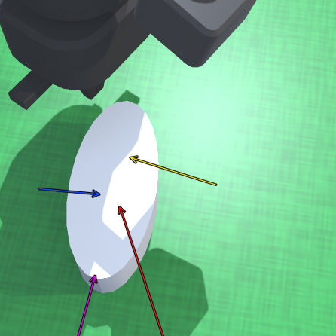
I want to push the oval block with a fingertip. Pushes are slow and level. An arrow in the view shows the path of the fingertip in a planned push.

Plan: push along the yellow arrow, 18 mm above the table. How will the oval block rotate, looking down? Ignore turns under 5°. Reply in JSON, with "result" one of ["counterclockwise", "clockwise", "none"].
{"result": "counterclockwise"}
